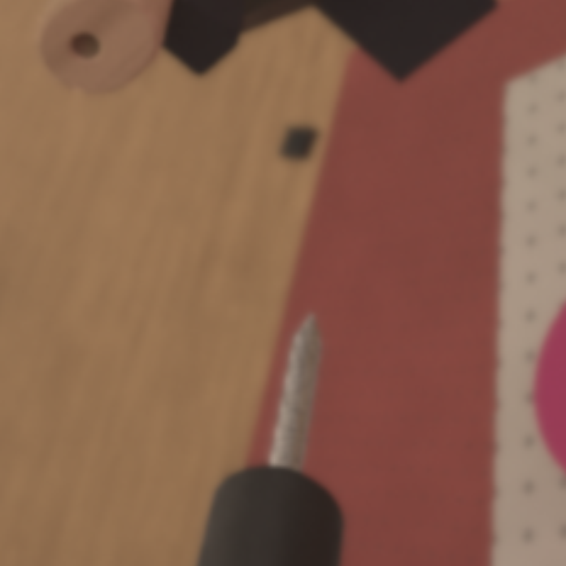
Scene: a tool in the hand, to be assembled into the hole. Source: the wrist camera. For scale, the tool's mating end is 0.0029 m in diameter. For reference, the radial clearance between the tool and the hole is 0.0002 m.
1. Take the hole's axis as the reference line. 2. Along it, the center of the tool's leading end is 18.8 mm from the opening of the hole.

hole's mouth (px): x=85, y=47
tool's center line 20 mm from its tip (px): x=286, y=464
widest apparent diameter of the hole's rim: 30 px
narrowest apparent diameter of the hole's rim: 25 px
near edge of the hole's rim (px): x=86, y=35
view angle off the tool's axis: 40 deg
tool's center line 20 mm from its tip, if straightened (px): x=309, y=480
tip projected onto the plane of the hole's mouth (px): x=314, y=198

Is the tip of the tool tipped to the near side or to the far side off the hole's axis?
far side

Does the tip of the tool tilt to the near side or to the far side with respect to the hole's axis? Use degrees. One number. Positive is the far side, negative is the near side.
4

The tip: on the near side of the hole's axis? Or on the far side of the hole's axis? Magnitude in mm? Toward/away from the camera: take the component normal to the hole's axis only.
far side, 15.9 mm

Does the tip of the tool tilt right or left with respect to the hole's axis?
right

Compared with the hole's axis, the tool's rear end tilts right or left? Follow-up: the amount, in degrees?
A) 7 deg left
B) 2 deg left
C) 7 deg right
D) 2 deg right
A
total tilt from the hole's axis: 8 deg
